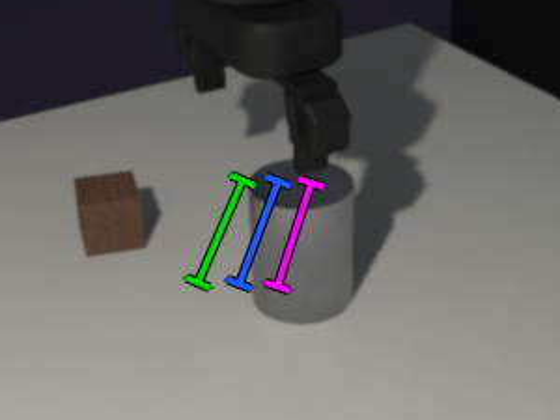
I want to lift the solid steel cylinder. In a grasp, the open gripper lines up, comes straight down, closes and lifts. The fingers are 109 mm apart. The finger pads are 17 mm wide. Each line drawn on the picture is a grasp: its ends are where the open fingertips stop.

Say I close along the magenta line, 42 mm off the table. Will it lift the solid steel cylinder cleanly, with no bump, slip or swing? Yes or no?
Yes
